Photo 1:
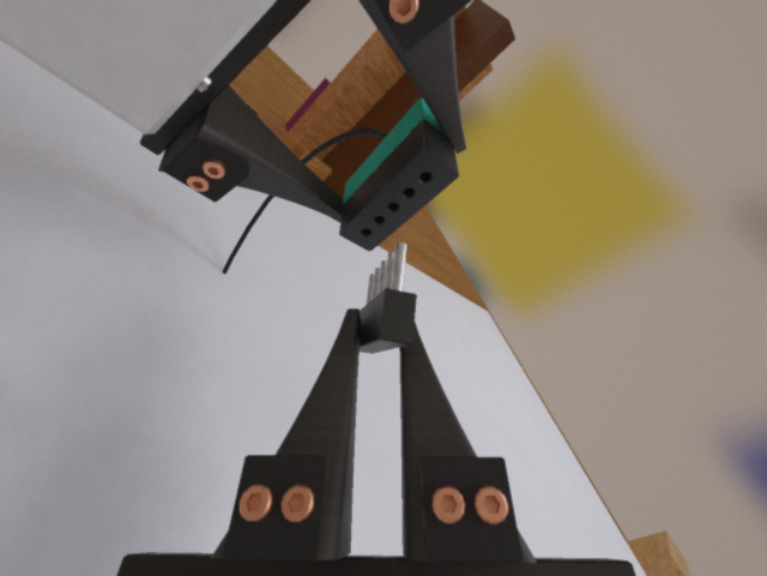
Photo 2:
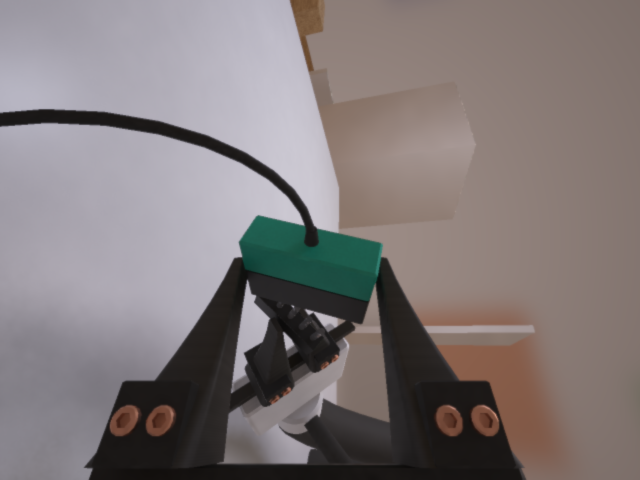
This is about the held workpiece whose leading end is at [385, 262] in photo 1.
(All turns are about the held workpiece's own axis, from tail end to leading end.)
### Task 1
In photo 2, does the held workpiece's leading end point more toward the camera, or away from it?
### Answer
toward
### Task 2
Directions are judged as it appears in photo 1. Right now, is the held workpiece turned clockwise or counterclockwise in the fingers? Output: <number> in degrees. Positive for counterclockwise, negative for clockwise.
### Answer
-17
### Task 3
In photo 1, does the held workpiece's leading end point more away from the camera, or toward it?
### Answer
away
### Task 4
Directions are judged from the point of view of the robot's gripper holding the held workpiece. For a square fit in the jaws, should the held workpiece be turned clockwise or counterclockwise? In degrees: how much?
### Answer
17 deg counterclockwise
